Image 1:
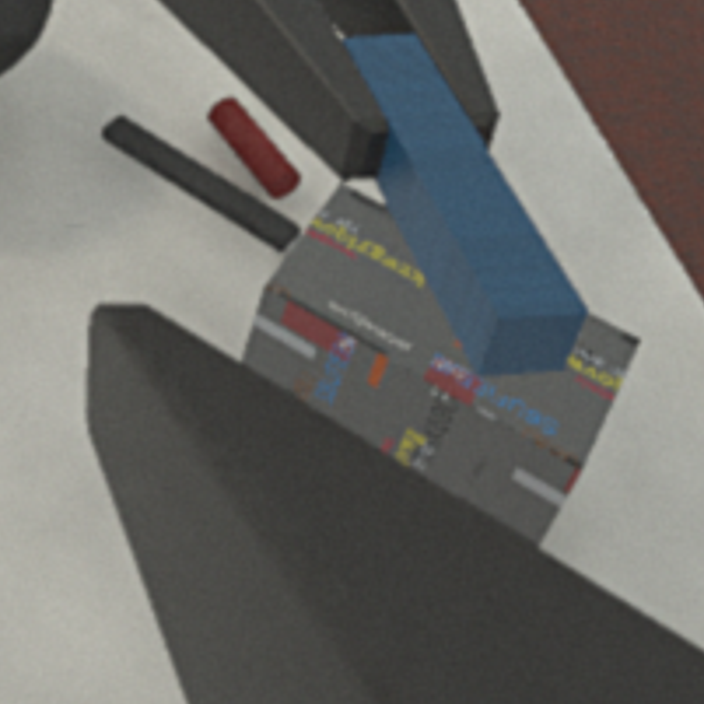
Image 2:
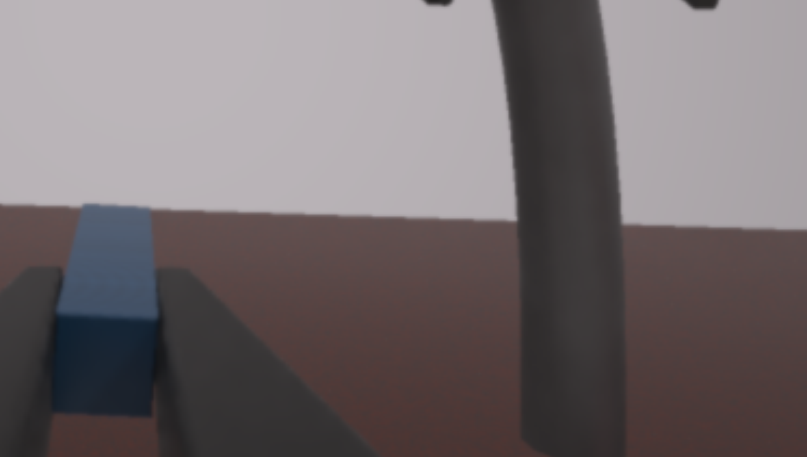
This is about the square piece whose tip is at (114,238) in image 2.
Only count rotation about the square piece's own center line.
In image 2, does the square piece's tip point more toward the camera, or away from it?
Away
